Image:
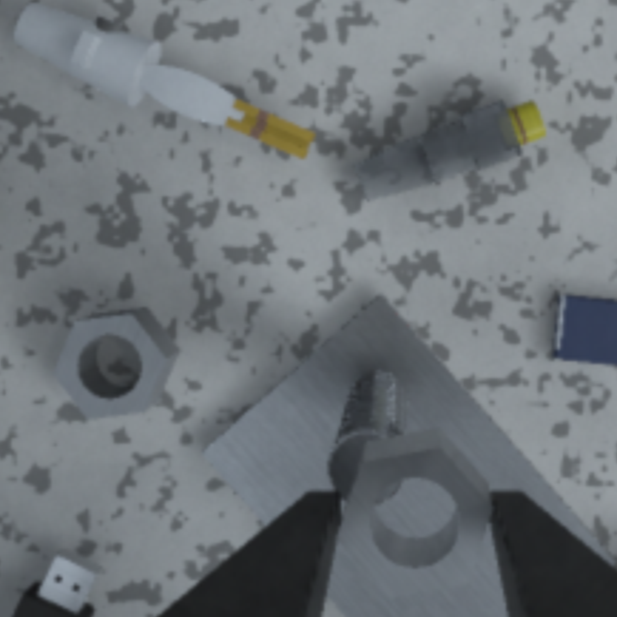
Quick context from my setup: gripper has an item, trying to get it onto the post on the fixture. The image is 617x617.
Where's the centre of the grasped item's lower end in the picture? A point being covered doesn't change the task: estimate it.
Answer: [415, 496]
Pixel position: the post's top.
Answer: [365, 469]
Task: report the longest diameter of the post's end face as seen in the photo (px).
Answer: 72 px
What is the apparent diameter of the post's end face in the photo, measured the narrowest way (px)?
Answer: 72 px
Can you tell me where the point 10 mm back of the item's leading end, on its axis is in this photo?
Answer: [415, 515]
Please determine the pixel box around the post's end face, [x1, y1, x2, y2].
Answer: [329, 433, 401, 505]
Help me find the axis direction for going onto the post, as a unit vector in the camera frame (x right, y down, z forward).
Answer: [0.00, 0.00, 1.00]
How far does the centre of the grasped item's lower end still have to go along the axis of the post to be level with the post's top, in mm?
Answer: 0.3 mm
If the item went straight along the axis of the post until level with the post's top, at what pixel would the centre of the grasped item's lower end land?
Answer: [415, 496]
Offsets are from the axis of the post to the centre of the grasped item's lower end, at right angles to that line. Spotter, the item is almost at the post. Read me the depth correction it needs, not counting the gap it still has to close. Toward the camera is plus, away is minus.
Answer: +4.4 mm
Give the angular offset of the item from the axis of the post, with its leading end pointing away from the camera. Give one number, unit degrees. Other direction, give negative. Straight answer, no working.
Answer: 0
